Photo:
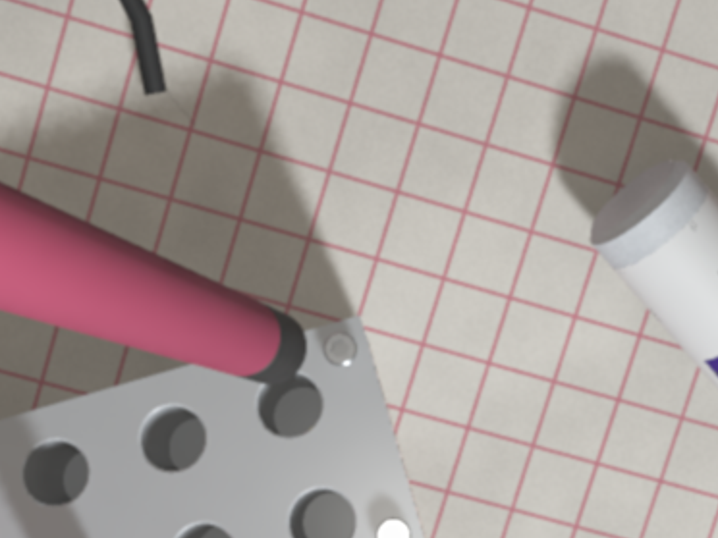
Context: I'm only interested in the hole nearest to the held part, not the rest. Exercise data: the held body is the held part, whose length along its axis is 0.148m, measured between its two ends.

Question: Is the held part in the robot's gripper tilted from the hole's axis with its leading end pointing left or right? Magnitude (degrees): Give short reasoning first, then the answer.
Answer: Leading end at (273, 348)
50 mm back along its center line: (145, 301)
If it were straight, that would be at (227, 295)
The difference has a component of 83.1 px left
At about 9.22 px/mm, that's 83.1 / 9.22 = 9.0 mm
Its tail end leans asin(9.0 / 50) = 10° that way, so its leading end points right
So: 10° right

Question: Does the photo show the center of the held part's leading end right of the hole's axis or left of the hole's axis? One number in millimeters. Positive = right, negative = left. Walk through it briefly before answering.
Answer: Leading end at (273, 348), hole at (289, 404)
Gap along the axis ≈ 84.5 mm
Pushed straight in, it lands at (316, 398)
Its miss has a component of 26.8 px right
Scale that way ≈ 5.14 px/mm
Offset = 26.8 / 5.14 = 5.2 mm
So: 5.2

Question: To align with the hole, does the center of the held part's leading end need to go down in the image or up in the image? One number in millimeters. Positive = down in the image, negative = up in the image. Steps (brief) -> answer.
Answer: Leading end at (273, 348), hole at (289, 404)
Gap along the axis ≈ 84.5 mm
Pushed straight in, it lands at (316, 398)
Its miss has a component of 5.9 px up in the image
Scale that way ≈ 5.15 px/mm
Offset = 5.9 / 5.15 = 1.1 mm
So: 1.1

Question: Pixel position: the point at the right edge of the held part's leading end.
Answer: (302, 347)

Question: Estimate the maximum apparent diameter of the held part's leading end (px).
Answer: 59

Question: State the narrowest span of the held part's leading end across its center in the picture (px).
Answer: 56

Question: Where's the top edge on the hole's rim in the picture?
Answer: (289, 372)

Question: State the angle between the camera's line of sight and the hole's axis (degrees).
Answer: 7

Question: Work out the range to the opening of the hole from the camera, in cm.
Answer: 30.0 cm

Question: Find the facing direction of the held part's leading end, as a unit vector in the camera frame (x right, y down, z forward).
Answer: [0.18, 0.18, 0.97]

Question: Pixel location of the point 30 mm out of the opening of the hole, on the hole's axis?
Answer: (274, 390)

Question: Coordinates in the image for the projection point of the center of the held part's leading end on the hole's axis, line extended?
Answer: (235, 356)
